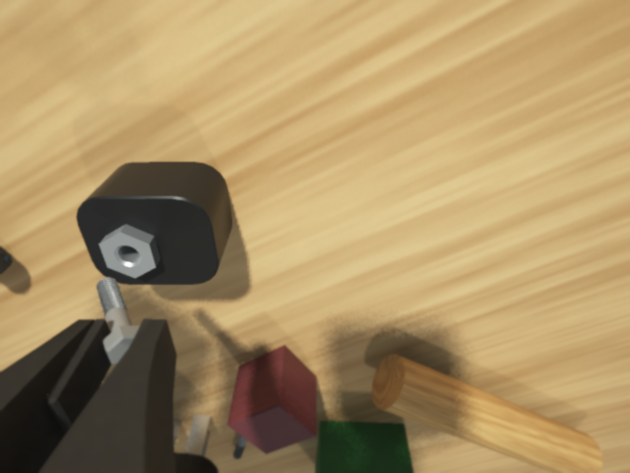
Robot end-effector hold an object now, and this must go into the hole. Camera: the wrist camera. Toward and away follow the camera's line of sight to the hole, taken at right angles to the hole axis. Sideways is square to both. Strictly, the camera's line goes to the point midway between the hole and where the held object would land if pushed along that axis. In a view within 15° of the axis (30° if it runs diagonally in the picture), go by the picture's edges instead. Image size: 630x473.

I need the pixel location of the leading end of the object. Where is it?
[106, 285]
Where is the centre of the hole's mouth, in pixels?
[127, 256]
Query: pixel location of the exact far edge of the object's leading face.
[103, 293]
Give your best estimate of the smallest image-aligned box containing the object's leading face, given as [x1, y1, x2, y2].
[95, 276, 117, 293]
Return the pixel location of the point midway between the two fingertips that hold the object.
[131, 334]
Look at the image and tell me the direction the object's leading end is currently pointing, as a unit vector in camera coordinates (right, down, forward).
[-0.54, -0.49, 0.69]
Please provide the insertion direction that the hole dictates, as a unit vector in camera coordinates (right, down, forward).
[0.00, -0.56, 0.83]
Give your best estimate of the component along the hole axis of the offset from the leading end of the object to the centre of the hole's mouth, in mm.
10.2
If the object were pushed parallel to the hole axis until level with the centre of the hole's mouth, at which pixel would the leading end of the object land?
[126, 256]
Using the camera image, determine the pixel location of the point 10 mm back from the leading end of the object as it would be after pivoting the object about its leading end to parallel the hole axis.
[83, 319]
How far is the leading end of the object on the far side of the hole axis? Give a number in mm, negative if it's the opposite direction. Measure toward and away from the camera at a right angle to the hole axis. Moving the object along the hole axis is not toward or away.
0.3
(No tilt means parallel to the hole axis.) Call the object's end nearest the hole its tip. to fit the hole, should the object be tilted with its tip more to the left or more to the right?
right
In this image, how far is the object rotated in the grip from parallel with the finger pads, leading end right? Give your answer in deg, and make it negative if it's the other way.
-33
